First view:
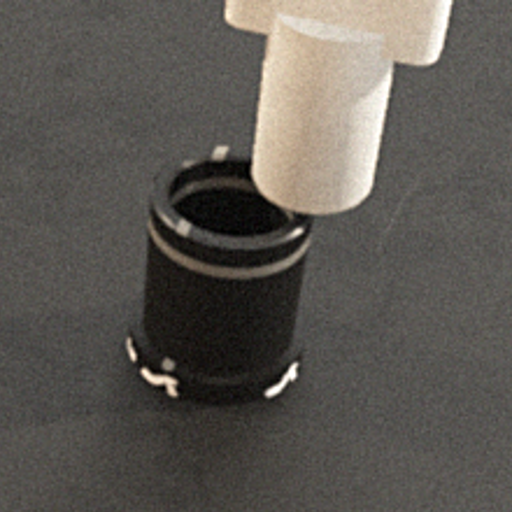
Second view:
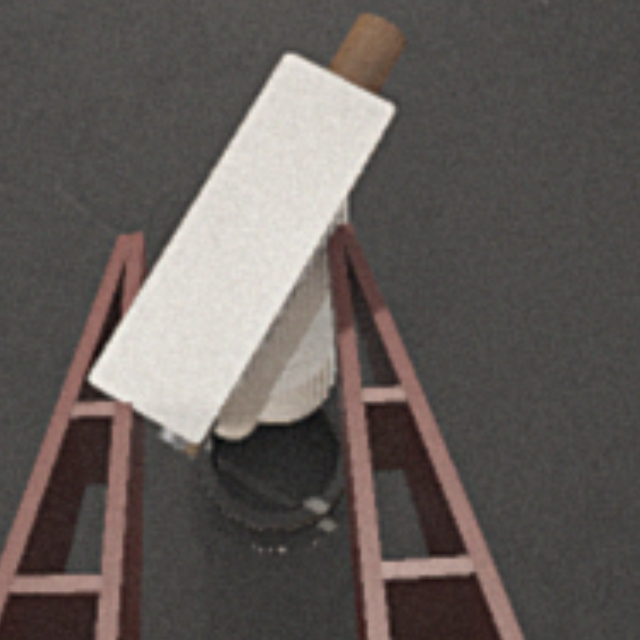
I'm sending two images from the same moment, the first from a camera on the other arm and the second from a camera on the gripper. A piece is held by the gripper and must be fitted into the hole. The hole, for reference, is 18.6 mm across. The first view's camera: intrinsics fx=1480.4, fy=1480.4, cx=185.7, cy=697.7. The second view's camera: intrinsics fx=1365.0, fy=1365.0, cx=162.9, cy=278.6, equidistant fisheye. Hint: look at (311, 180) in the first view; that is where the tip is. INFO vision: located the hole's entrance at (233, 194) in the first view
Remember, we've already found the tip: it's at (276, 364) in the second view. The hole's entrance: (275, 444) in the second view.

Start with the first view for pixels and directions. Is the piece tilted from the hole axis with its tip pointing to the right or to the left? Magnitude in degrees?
right, 1 degree

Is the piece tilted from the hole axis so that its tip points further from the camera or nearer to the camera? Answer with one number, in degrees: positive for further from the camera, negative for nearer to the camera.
-2

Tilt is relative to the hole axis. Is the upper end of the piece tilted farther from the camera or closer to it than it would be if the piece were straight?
farther

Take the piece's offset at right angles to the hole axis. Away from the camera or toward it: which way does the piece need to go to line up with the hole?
toward

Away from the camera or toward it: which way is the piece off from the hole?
away
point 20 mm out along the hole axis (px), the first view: (248, 64)
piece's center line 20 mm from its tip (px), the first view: (330, 47)
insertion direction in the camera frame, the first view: [-0.08, 0.58, 0.81]
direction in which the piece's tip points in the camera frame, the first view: [-0.06, 0.61, 0.79]
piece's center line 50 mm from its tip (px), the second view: (255, 280)
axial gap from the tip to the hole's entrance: 1 mm
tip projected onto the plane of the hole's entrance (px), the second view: (277, 365)
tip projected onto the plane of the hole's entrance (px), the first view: (309, 189)

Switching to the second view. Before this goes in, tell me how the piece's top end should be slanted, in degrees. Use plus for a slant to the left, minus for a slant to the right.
-2°

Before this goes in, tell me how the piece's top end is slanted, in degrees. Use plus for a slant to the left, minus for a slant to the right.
+2°
